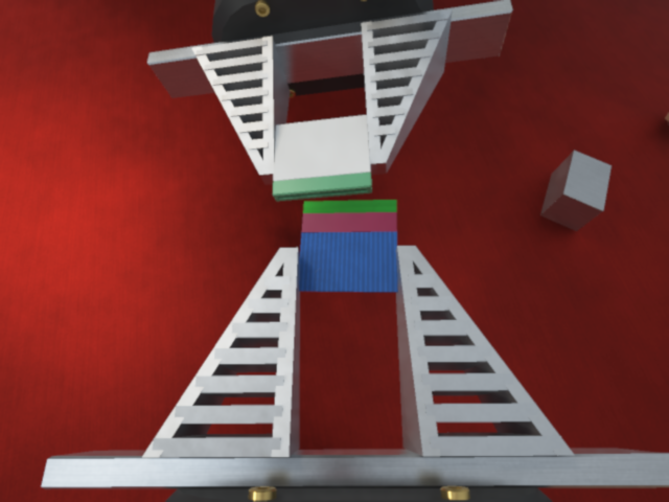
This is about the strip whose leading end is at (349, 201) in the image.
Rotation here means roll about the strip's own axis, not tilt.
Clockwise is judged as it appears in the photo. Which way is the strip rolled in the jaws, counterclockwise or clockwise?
counterclockwise
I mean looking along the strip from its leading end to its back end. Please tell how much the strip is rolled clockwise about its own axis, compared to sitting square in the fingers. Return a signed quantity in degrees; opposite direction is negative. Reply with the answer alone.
+6
